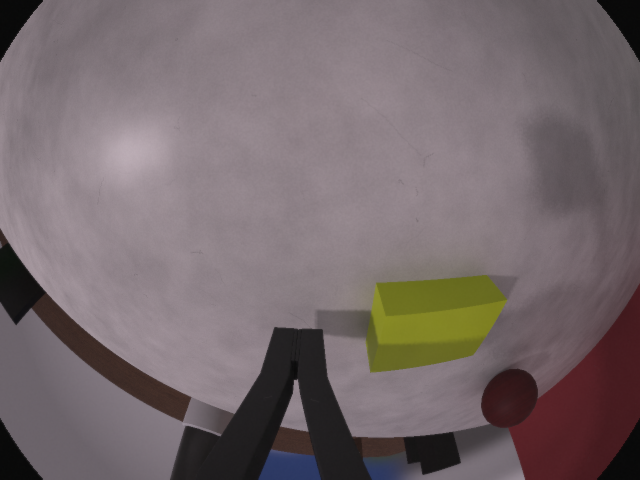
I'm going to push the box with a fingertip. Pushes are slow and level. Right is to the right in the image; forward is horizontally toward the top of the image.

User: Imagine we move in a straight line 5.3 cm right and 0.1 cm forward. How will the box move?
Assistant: It slides along with almost no turn.

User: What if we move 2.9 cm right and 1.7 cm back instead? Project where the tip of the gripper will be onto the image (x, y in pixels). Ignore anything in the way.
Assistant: (355, 358)
